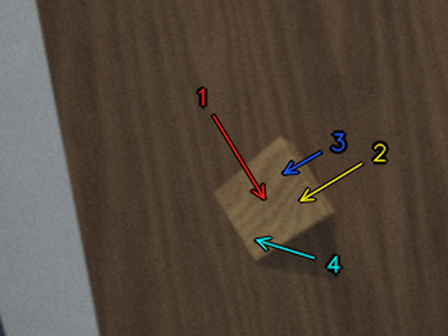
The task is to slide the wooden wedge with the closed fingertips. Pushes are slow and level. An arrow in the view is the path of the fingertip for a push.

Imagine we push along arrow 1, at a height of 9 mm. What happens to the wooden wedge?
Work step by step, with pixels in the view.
The push goes from (213, 115) to (263, 198).
In the view, it goes mostly down.
The center of mass is at (281, 195).
The push's line passes left of the center of mass.
Pushing down, left of the center of mass, turns it counterclockwise.
Answer: It slides, and turns counterclockwise by about 25° (seen from above).
